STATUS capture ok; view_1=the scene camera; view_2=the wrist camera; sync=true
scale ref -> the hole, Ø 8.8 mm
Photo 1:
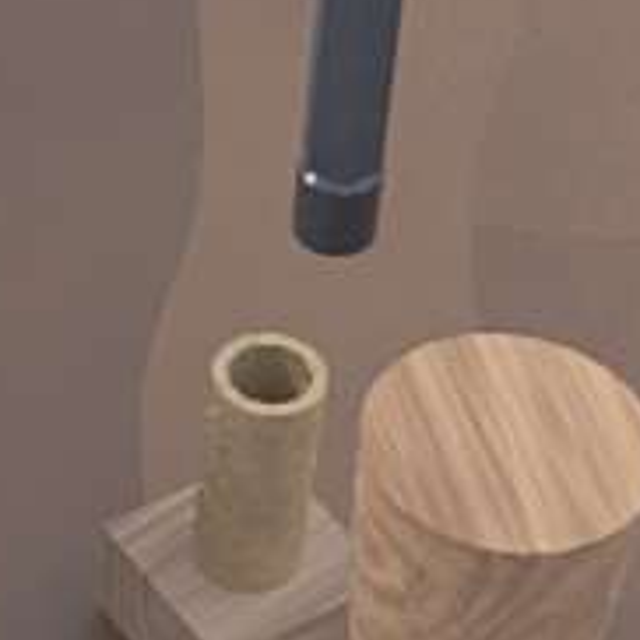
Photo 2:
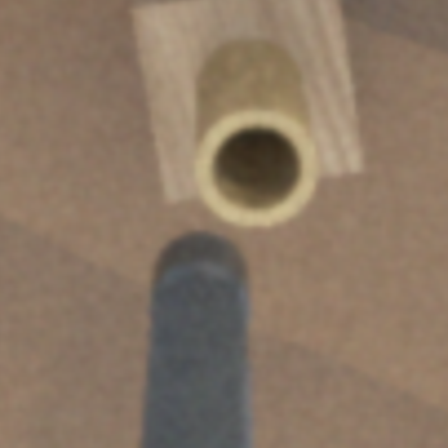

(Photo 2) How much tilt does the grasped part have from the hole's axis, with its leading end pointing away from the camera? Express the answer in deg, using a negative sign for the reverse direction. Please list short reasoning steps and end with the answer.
If it were straight, the grasped part would be seen about 21° from end-on
It's seen about 19° from end-on
Its tail end leans 21 - 19 = 2° closer to the camera, so its leading end points farther from the camera
Final answer: 2

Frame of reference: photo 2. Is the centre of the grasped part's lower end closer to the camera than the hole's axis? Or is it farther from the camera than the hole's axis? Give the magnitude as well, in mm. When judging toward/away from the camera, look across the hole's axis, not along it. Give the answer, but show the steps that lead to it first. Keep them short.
Photo 2: leading end at [200, 273], hole at [256, 168]
Photo 1: leading end at [333, 234], hole at [270, 374]
Let g be the gap along the axis, d the offset away from photo 2's camera, and s the offset to the right in photo 2
s ≈ -5.6 mm
In photo 2 it looks 8.6 mm out along the axis: 0.31 g + 0.95 d + 0.04 s = 8.6
In photo 1 it looks 14.3 mm out along the axis: 0.71 g + 0.4 d + 0.58 s = 14.3
Solving: g = 23.9 mm, d = 1.5 mm
Final answer: Farther, 1.5 mm

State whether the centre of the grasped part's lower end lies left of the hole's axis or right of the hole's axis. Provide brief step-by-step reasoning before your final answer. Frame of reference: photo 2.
Leading end at [200, 273], hole at [256, 168]
Gap along the axis ≈ 23.9 mm
Pushed straight in, it lands at [199, 185]
Its miss has a component of 57.7 px left
Scale that way ≈ 10.28 px/mm
Offset = 57.7 / 10.28 = 5.6 mm
Final answer: Left

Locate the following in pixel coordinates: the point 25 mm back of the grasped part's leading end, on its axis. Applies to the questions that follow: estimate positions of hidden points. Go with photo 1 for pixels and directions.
[354, 41]

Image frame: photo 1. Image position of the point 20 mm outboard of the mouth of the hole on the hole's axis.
[289, 231]

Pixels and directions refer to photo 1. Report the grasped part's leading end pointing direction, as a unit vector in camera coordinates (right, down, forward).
[-0.08, 0.73, 0.68]

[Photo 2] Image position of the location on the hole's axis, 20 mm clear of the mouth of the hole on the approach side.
[263, 239]

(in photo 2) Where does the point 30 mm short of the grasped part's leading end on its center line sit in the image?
[198, 407]

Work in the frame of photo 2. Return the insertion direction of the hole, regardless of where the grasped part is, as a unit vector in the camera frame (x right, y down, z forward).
[0.00, -0.40, 0.92]

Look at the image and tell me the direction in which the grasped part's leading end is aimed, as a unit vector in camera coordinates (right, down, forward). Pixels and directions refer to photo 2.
[0.01, -0.37, 0.93]

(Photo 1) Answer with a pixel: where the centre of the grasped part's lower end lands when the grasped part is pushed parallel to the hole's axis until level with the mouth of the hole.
[308, 406]

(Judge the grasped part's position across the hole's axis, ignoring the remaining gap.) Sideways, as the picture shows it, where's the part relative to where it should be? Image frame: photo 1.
Too far right

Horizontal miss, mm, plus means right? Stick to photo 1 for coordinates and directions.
4.3 mm
